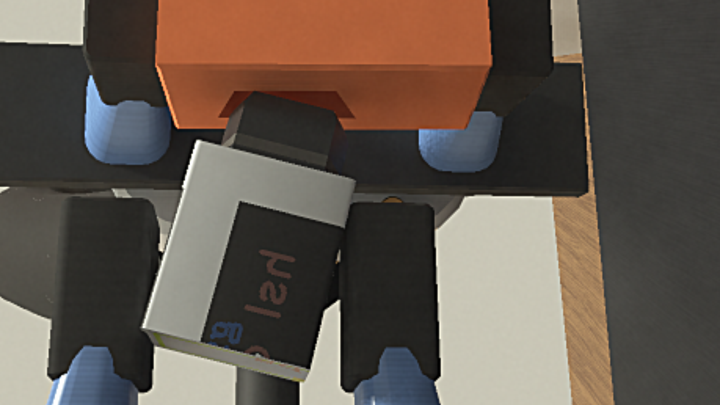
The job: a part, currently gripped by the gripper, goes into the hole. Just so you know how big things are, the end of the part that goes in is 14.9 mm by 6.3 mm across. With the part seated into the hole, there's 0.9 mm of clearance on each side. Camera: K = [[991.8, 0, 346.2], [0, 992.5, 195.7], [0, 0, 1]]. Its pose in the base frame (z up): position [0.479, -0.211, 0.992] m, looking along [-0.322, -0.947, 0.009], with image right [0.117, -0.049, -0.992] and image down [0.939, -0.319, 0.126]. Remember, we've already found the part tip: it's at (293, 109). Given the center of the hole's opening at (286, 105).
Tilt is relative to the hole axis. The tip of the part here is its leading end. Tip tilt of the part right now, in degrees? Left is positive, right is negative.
-14°

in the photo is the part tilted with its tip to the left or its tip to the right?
right

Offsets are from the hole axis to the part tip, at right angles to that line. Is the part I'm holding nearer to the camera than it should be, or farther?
It's nearer than it should be.

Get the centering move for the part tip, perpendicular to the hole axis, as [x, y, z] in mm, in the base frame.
[-0.1, -2.6, 1.1]

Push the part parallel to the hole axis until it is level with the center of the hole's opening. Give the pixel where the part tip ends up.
(293, 95)

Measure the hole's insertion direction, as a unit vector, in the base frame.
[-0.99, 0.00, -0.10]

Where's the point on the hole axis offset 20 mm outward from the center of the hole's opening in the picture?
(285, 264)

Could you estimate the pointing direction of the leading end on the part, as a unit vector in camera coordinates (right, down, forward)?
[0.23, -0.92, 0.31]

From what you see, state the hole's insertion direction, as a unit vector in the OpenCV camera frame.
[-0.01, -0.95, 0.32]

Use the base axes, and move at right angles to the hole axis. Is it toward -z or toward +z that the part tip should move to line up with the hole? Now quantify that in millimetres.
1 mm +z

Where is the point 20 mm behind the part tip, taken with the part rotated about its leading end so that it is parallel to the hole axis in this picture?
(292, 273)

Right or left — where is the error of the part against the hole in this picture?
Right

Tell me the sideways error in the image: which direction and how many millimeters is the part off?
Right, 1 mm

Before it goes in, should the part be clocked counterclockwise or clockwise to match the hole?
counterclockwise

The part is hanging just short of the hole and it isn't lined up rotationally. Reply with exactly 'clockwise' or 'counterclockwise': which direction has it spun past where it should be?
clockwise

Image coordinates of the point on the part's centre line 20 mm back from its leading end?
(250, 269)
